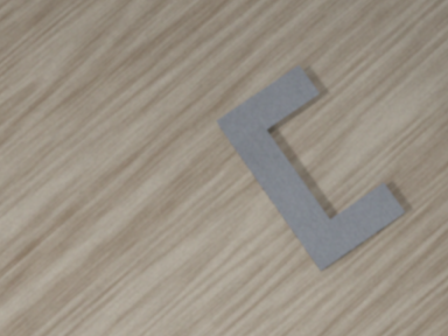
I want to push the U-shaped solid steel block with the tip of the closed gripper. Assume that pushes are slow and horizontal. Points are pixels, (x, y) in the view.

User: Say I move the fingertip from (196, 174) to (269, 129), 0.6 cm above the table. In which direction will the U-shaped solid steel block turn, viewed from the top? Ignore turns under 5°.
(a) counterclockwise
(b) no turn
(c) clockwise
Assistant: c
